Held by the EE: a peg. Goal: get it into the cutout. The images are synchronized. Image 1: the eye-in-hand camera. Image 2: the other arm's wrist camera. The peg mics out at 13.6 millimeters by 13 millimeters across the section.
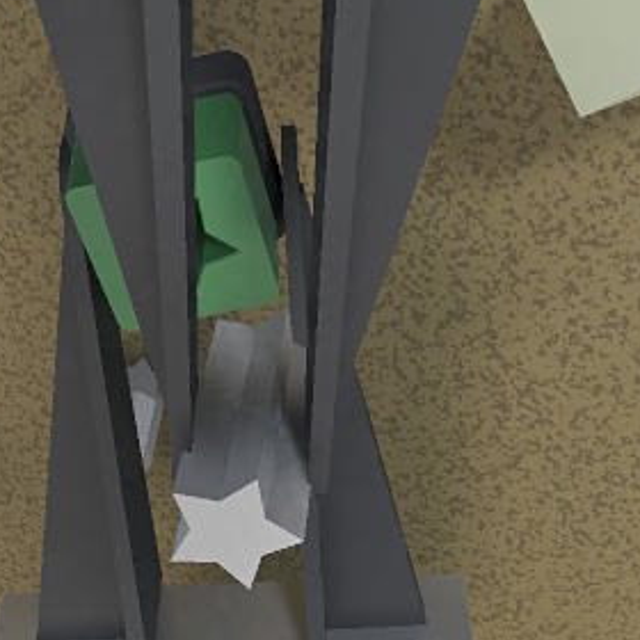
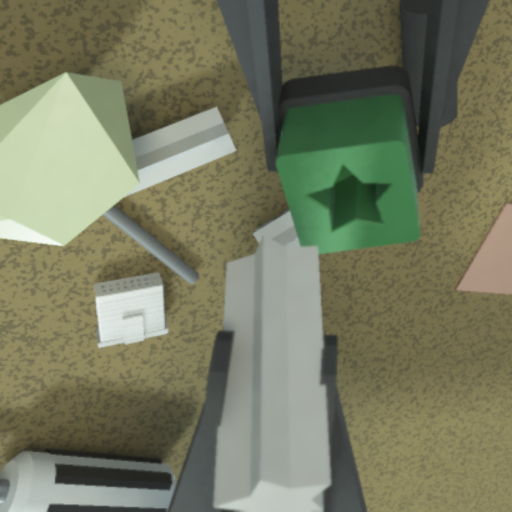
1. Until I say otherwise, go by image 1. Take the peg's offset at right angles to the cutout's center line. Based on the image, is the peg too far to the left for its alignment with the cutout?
No
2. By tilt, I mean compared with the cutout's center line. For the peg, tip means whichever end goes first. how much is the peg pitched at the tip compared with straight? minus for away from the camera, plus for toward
-9°
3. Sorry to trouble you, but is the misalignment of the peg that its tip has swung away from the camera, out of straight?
Yes
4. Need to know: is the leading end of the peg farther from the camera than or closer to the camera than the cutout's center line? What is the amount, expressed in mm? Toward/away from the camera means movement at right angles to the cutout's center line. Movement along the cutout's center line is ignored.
farther, 1.8 mm
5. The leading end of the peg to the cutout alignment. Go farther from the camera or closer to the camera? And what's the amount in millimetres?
closer, 1.8 mm
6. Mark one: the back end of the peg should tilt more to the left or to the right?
right
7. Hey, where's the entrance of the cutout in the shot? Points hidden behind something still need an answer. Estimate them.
(176, 248)
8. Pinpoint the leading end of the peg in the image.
(265, 355)
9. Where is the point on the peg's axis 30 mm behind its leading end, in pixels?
(235, 506)
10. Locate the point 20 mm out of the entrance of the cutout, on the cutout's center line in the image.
(171, 349)
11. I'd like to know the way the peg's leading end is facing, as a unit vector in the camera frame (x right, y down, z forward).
[0.03, -0.58, 0.81]
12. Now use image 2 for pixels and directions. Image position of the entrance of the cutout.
(351, 201)
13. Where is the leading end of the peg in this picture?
(276, 263)
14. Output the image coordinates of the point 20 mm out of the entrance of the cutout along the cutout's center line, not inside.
(347, 284)
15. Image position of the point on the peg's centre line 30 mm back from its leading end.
(277, 464)
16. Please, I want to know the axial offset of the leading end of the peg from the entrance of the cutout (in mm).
18.6 mm
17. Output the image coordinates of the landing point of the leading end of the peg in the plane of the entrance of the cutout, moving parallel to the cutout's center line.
(288, 187)
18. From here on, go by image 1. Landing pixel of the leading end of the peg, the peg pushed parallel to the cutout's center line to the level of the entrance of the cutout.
(262, 262)
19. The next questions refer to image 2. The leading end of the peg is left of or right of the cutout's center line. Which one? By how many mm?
left, 10.9 mm
